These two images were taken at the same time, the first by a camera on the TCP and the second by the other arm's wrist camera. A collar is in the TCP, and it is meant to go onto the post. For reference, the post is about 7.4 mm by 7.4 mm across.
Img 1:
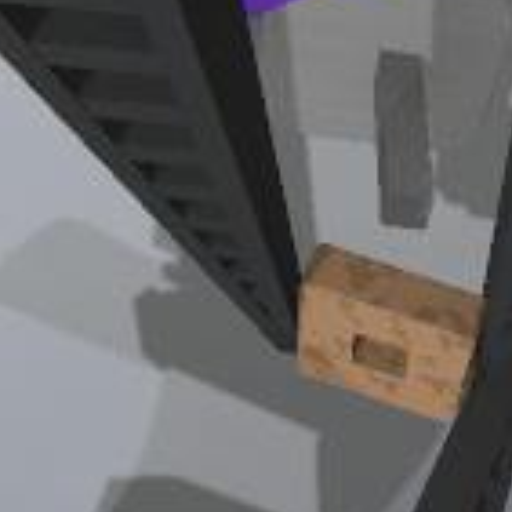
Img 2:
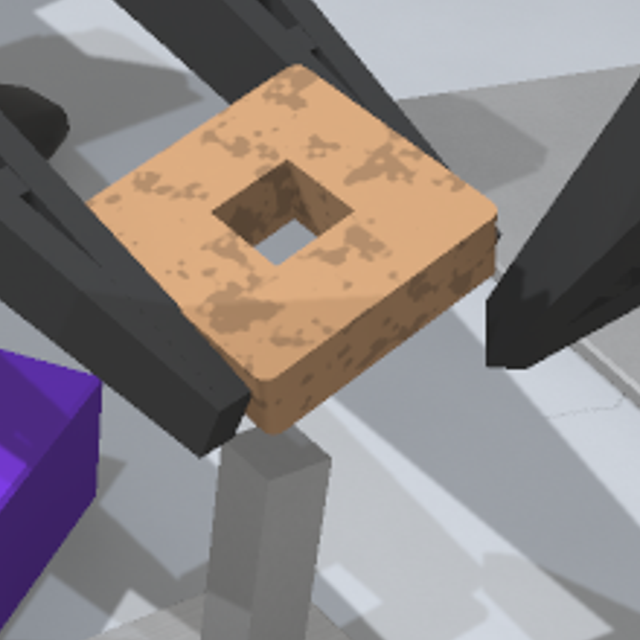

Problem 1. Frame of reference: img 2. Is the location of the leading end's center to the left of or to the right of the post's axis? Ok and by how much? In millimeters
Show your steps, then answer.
Leading end at [289, 270], post at [276, 448]
Gap along the axis ≈ 20.7 mm
Pushed straight on, it lands at [265, 465]
Its miss has a component of 9.5 px to the left
Scale that way ≈ 10.9 px/mm
Offset = 9.5 / 10.9 = 0.9 mm
Answer: Left, 0.9 mm
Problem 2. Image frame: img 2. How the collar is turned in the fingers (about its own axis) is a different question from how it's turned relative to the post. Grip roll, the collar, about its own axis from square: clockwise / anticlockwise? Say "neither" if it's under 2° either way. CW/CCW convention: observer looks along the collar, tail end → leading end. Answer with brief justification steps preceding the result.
Across its leading end, its midline runs from [174, 352] to [398, 193]
Square in the fingers, that would run from [183, 359] to [389, 187]
So it's rolled about 5° clockwise
Answer: Clockwise
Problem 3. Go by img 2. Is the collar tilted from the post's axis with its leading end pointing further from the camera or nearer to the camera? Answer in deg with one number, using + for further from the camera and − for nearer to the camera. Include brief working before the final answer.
If it were straight, the collar would be seen about 60° from end-on
It's seen about 41° from end-on
Its tail end leans 60 - 41 = 19° nearer to the camera, so its leading end points further from the camera
Answer: 19
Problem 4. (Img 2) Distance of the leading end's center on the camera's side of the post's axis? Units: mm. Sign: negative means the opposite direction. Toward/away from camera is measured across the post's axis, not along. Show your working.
Img 2: leading end at [289, 270], post at [276, 448]
Img 1: leading end at [395, 317], post at [407, 211]
Let g be the gap along the axis, d the offset away from img 2's camera, and s the offset to the right in img 2
s ≈ -0.9 mm
In img 2 it looks 15.0 mm out along the axis: 0.81 g + 0.59 d = 15.0
In img 1 it looks 15.3 mm out along the axis: 0.71 g - 0.41 d + 0.58 s = 15.3
Solving: g = 20.6 mm, d = -2.9 mm
Answer: 2.9
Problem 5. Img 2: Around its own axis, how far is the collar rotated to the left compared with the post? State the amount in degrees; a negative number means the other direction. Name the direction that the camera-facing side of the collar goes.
-4
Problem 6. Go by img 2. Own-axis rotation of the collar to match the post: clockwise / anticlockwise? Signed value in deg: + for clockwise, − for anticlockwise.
4
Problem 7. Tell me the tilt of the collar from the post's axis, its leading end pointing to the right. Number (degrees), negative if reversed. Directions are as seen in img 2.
9
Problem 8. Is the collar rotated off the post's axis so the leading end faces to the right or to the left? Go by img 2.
Right
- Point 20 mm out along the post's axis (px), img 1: [414, 308]
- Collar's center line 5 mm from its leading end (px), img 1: [385, 343]
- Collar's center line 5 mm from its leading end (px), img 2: [284, 231]
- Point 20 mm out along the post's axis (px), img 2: [300, 262]
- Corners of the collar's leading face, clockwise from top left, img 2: [85, 271], [303, 122], [502, 270], [272, 442]
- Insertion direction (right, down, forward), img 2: [-0.07, 0.82, 0.56]
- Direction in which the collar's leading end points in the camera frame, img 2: [0.13, 0.60, 0.79]
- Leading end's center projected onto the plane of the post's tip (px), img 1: [389, 217]
